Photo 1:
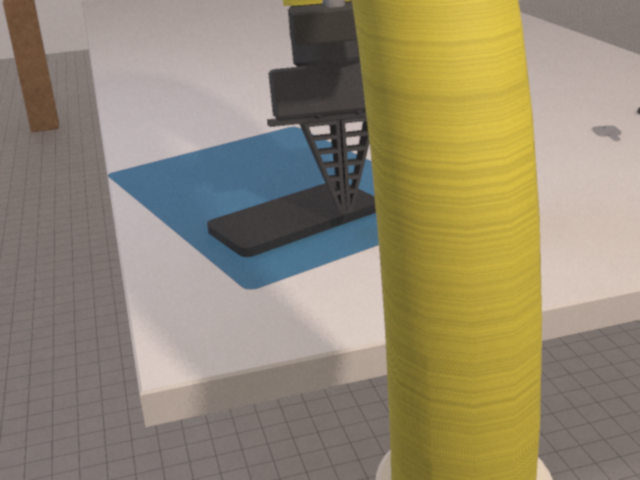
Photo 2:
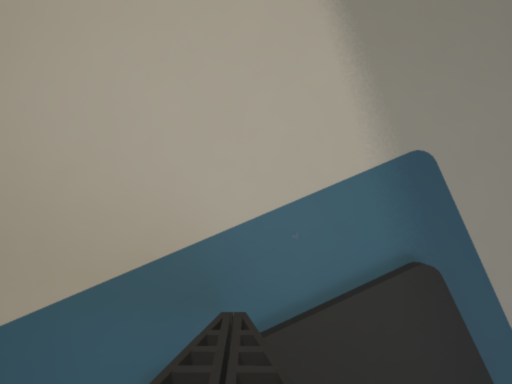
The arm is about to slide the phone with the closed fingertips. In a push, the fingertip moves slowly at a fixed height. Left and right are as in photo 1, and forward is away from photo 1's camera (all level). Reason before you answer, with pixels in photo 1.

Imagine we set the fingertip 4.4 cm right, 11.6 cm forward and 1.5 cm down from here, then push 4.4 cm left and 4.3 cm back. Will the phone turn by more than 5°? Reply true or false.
Center of mass: [295, 215]
Path: [386, 175] to [343, 194]
Looking along the push, its line passes 0.1 cm right of the center of mass.
That leaves almost no lever to turn it.
Answer: false
